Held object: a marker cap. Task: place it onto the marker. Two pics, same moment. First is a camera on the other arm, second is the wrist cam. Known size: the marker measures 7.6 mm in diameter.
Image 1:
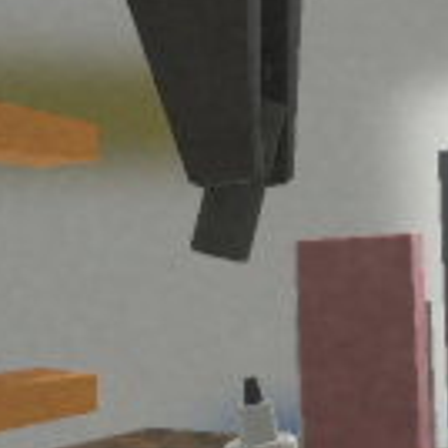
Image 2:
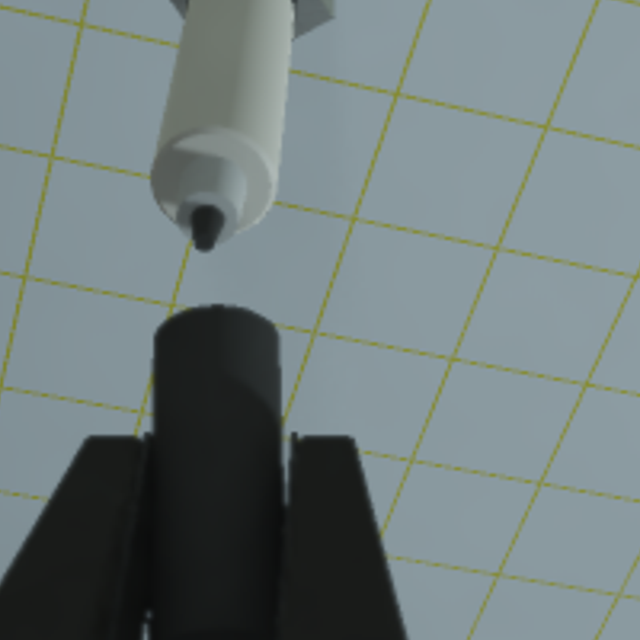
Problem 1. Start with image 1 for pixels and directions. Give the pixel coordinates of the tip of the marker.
[250, 377]
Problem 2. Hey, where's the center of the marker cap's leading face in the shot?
[218, 255]
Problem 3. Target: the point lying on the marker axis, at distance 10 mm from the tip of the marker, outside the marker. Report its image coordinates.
[243, 326]
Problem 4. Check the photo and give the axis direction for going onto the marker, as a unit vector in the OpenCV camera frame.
[0.14, 0.99, 0.01]
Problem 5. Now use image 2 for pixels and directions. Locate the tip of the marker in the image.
[203, 243]
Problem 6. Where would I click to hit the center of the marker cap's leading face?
[216, 338]
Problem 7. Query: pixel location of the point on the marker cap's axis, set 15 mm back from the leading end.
[217, 479]
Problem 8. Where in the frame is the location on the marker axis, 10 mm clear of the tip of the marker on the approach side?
[195, 294]
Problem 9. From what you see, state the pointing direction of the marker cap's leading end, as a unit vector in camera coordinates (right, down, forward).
[-0.06, -0.79, 0.61]
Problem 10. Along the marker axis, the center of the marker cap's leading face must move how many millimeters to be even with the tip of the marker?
24 mm
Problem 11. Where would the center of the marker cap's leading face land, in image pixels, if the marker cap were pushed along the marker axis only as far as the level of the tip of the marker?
[234, 206]
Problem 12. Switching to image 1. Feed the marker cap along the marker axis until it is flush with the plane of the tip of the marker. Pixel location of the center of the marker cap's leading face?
[235, 376]
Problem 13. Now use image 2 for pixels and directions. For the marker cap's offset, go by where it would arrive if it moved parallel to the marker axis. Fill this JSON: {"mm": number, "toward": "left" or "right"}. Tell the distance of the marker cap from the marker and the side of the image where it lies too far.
{"mm": 3, "toward": "right"}
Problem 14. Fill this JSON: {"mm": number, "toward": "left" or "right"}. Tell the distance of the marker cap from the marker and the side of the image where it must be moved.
{"mm": 3, "toward": "left"}
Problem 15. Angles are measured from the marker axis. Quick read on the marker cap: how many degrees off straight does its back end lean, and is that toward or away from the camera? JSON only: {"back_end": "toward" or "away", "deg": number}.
{"back_end": "away", "deg": 21}
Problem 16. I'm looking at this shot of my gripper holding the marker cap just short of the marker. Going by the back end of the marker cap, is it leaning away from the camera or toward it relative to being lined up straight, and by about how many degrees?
Away from the camera, 21°
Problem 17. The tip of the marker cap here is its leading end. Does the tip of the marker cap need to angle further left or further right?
Further right
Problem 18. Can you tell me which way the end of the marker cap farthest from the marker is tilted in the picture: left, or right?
Right
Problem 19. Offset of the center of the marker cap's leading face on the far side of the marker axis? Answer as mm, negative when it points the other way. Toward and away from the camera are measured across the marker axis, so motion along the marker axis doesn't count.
-5
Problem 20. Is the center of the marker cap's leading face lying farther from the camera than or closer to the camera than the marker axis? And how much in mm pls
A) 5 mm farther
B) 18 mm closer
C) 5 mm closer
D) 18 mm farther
C
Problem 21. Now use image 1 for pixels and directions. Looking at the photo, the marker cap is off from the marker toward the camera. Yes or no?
No
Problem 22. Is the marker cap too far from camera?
Yes
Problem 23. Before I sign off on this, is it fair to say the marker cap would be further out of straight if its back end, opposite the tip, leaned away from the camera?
No
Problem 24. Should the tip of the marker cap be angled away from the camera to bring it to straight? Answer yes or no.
no
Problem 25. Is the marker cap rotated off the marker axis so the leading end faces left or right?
Left
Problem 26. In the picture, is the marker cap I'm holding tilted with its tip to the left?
Yes
